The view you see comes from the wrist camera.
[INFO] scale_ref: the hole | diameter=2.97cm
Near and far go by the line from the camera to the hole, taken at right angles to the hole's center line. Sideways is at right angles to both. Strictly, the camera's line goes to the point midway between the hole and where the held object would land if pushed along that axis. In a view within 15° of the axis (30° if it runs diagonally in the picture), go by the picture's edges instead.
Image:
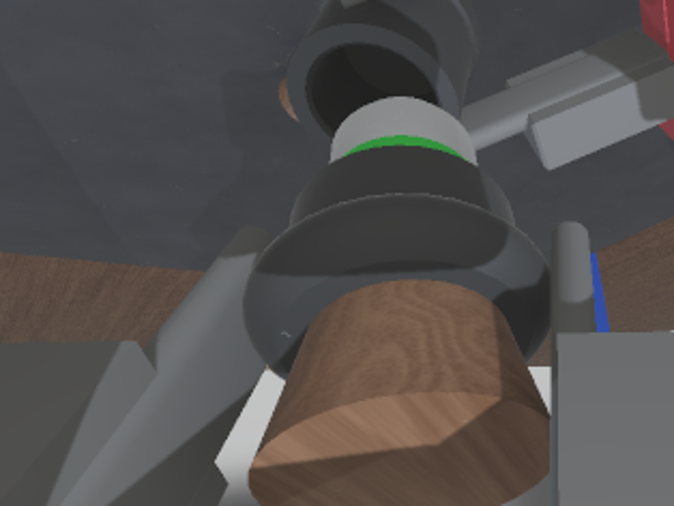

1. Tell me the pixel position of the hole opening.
[375, 106]

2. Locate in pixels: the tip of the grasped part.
[405, 144]

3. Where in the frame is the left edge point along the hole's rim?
[310, 80]

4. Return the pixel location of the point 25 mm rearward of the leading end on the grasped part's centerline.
[407, 218]

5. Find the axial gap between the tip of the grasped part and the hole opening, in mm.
16.1

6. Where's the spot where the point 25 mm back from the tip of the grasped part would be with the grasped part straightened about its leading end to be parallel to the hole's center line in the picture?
[382, 221]

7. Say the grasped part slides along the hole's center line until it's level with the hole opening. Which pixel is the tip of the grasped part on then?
[417, 104]

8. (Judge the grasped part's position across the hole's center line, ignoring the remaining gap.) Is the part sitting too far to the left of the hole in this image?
No

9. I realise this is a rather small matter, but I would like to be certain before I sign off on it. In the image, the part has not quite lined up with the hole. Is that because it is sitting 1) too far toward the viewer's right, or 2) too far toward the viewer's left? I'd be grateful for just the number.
1

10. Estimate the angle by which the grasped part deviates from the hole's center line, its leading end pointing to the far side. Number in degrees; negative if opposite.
5

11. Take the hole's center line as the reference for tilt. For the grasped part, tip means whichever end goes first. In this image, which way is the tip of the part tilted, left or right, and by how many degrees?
Left, 9 degrees

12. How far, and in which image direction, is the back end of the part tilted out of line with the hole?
9° to the right

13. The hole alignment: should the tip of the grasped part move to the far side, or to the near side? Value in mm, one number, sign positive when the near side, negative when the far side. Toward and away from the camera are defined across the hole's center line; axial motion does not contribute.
-5.0

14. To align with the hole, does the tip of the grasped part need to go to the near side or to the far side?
far side
